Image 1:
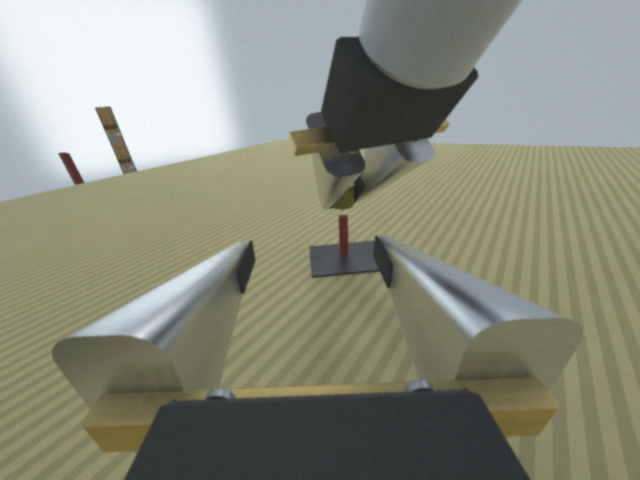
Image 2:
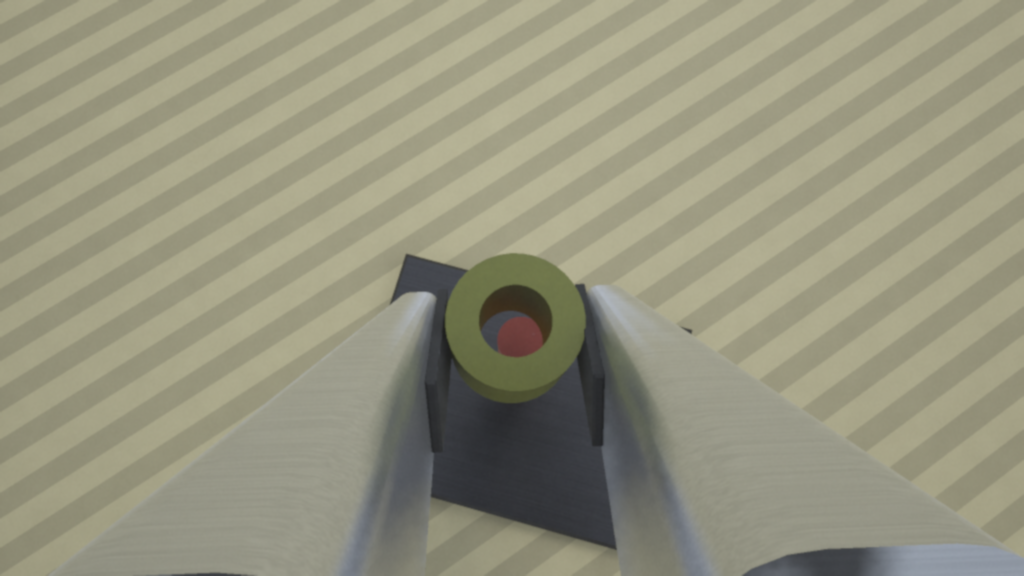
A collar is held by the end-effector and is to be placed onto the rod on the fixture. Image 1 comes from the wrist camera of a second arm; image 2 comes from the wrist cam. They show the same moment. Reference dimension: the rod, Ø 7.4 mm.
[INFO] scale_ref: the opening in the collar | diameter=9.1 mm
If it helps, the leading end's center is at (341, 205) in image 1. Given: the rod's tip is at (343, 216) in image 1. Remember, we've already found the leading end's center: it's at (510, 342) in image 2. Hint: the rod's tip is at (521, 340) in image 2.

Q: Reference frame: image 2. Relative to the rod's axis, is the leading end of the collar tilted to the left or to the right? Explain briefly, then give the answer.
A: Leading end at (510, 342)
10 mm back along its center line: (513, 329)
If it were straight, that would be at (511, 329)
The difference has a component of 2.7 px to the right
At about 7.74 px/mm, that's 2.7 / 7.74 = 0.3 mm
Its rear end leans asin(0.3 / 10) = 2° that way, so its leading end points to the left
=> left
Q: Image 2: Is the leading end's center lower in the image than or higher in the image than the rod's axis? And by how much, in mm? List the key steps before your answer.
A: Leading end at (510, 342), rod at (521, 340)
Gap along the axis ≈ 9.5 mm
Pushed straight on, it lands at (510, 352)
Its miss has a component of 12.5 px toward the bottom of the picture
Scale that way ≈ 6.44 px/mm
Offset = 12.5 / 6.44 = 1.9 mm
=> lower, 1.9 mm
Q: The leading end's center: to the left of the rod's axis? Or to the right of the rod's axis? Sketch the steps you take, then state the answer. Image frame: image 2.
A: Leading end at (510, 342), rod at (521, 340)
Gap along the axis ≈ 9.5 mm
Pushed straight on, it lands at (510, 352)
Its miss has a component of 10.7 px to the left
Scale that way ≈ 6.5 px/mm
Offset = 10.7 / 6.5 = 1.6 mm
=> left
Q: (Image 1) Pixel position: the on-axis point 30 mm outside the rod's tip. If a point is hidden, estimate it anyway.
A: (342, 176)
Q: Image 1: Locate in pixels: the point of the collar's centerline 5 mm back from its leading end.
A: (341, 199)
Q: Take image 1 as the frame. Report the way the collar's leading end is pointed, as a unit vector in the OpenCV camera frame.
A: [0.05, 0.89, 0.46]
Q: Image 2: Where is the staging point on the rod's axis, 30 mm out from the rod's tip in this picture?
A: (525, 296)
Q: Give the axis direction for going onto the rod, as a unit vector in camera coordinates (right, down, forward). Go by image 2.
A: [-0.01, 0.23, 0.97]
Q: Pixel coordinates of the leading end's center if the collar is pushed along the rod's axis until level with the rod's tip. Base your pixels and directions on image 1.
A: (342, 217)
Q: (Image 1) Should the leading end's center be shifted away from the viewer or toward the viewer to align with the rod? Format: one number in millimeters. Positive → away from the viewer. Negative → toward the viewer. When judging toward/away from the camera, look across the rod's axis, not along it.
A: 2.4
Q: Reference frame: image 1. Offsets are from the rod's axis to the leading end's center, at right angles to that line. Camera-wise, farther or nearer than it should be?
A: Nearer
